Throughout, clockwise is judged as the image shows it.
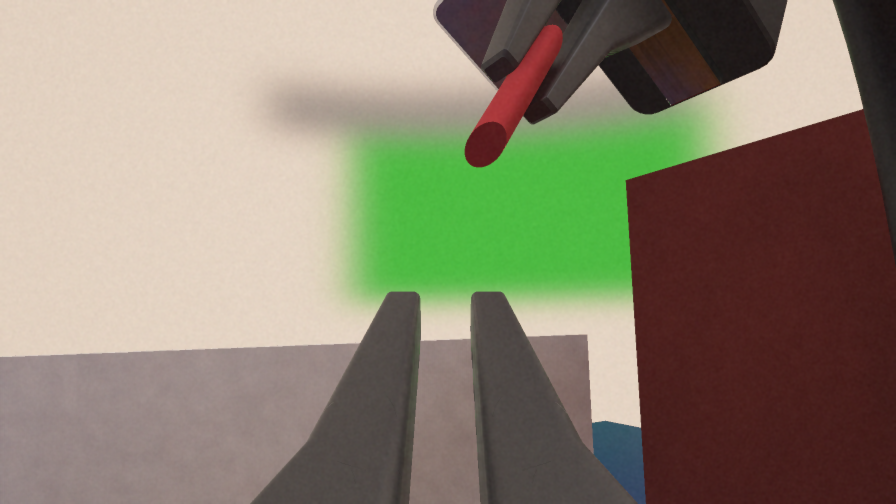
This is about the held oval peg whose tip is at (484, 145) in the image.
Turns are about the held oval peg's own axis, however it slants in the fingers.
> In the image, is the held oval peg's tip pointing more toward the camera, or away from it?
Toward

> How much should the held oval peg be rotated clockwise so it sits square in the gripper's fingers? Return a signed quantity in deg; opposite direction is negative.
19
